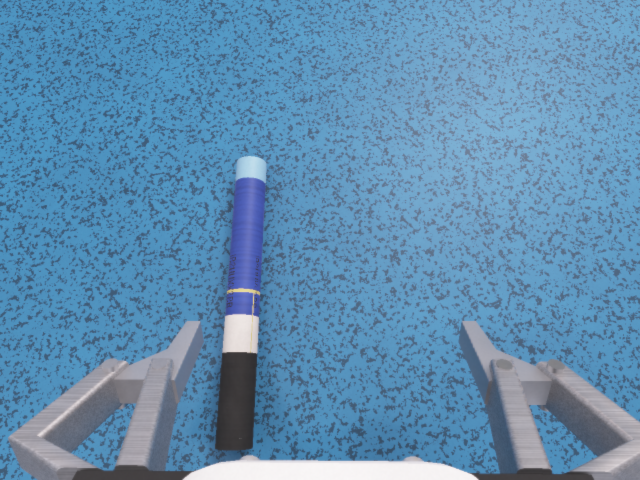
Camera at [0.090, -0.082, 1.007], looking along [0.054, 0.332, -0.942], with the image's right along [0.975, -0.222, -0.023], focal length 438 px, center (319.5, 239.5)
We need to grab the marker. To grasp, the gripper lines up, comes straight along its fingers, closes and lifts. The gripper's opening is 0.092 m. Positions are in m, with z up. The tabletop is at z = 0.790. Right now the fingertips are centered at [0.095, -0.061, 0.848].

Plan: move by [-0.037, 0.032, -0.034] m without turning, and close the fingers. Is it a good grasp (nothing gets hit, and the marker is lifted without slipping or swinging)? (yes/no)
no

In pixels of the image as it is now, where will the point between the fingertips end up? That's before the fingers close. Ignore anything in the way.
[233, 290]

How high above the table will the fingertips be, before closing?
0.025 m
